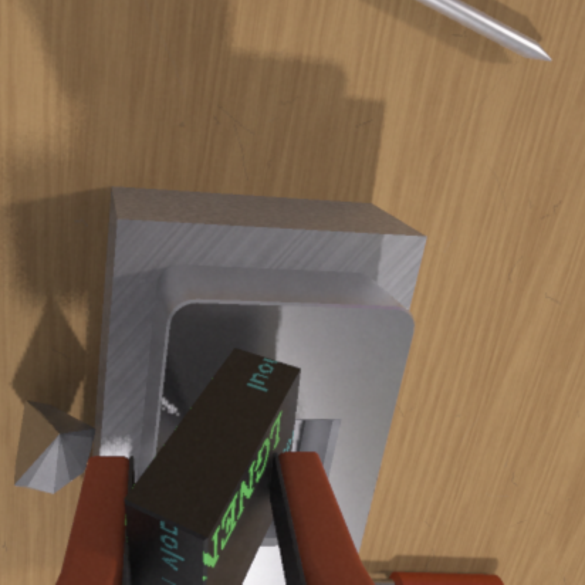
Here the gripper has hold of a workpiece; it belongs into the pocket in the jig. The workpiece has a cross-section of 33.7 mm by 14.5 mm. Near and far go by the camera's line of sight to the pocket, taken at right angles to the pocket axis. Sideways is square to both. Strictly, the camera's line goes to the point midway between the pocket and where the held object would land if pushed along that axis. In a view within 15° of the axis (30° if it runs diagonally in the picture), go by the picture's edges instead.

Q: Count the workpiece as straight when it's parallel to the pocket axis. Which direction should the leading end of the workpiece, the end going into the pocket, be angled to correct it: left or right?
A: left
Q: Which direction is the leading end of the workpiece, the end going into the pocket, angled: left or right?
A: right
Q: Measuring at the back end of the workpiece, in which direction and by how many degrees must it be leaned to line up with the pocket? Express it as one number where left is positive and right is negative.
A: -37°
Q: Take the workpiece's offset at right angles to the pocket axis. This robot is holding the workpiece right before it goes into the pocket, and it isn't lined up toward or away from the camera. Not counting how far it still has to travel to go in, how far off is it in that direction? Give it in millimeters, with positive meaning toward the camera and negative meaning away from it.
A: +29.5 mm
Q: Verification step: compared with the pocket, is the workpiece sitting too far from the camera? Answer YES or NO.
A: NO
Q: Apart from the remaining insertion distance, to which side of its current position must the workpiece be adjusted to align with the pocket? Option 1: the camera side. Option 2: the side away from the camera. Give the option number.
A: 2
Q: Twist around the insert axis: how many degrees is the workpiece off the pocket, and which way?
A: 5°, counterclockwise
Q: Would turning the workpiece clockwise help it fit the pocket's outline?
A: Yes.
